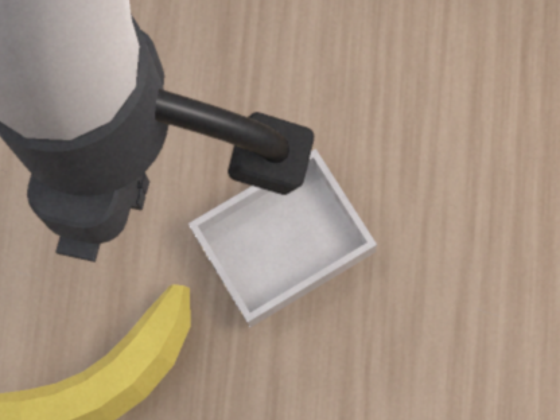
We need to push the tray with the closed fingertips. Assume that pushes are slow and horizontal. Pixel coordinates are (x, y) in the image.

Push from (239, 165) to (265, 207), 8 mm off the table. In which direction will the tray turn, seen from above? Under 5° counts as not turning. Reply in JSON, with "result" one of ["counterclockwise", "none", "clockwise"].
{"result": "none"}
